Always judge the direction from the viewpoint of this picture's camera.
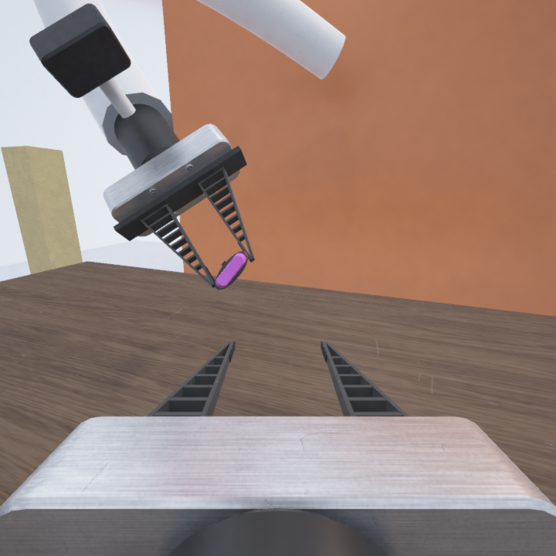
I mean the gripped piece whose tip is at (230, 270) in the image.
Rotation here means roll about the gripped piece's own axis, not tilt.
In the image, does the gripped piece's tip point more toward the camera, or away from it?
Toward
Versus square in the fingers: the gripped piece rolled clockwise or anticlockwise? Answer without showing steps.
Anticlockwise
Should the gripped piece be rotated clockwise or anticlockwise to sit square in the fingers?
Clockwise
